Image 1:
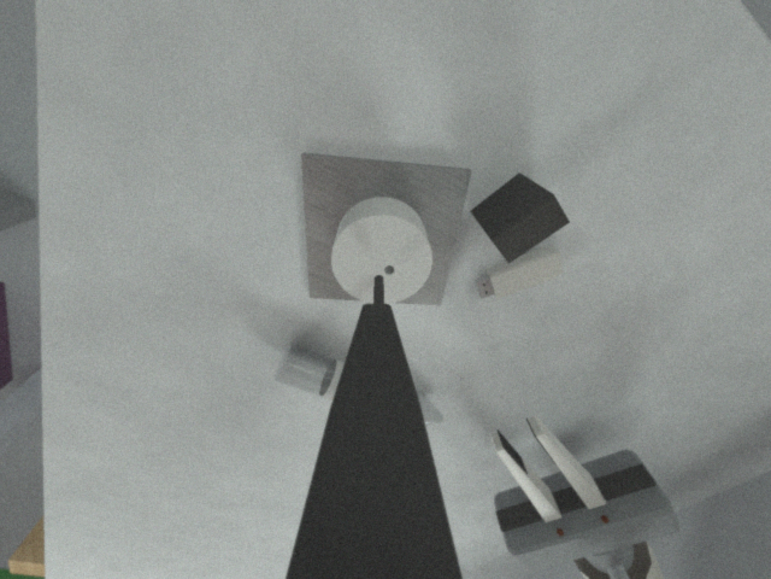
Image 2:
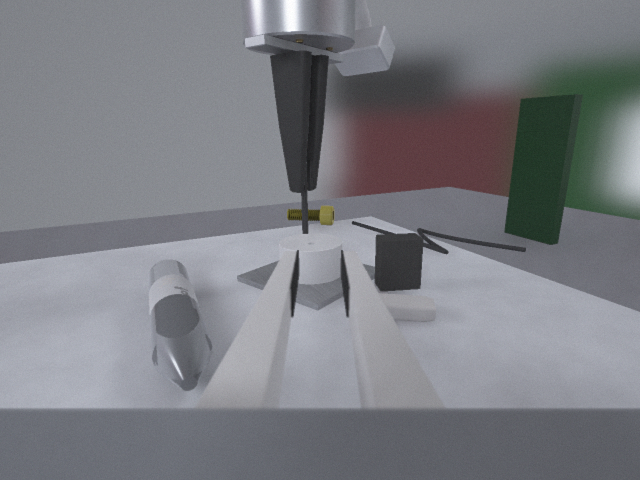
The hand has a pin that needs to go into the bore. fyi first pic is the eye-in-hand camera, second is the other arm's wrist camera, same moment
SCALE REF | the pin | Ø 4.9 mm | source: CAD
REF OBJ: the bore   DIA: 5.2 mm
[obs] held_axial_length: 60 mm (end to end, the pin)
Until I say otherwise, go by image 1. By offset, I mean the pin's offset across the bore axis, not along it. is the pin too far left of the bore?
yes

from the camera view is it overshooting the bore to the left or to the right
to the left
